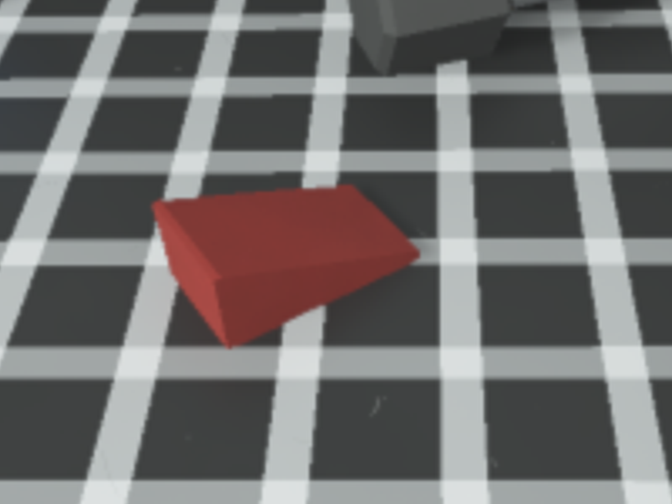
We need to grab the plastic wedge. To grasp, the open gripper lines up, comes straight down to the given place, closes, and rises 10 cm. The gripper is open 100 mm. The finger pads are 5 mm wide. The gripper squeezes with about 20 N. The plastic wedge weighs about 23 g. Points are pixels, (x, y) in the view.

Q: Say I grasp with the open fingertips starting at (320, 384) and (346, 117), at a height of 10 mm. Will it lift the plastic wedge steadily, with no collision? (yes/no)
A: no
